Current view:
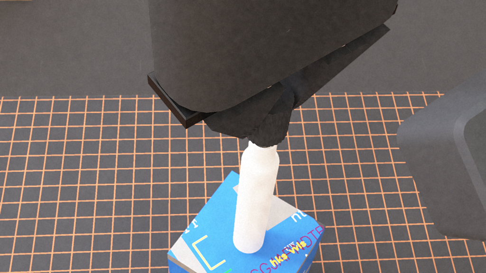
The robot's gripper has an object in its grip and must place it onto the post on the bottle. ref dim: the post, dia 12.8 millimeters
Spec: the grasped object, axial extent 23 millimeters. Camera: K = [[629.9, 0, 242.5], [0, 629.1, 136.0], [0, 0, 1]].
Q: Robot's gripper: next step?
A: It's lined up and straight, so push it straight on.

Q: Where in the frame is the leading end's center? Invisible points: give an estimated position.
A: (265, 128)

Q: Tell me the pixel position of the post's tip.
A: (263, 138)

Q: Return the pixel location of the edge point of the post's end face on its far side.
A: (265, 126)

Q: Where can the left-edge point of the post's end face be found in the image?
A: (249, 136)

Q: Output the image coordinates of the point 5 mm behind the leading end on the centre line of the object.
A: (266, 121)

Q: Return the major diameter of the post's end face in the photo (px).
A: 29

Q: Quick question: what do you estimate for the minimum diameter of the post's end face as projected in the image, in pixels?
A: 23

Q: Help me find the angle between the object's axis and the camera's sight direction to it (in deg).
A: 36

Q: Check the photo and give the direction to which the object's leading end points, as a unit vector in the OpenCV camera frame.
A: [-0.07, 0.57, 0.82]

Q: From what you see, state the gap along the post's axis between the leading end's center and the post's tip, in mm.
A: 7.8

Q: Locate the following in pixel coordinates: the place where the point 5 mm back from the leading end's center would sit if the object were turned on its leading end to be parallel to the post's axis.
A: (266, 121)

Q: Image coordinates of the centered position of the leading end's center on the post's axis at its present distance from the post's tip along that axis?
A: (265, 128)

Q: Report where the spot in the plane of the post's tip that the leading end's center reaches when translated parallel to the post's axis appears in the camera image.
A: (263, 138)
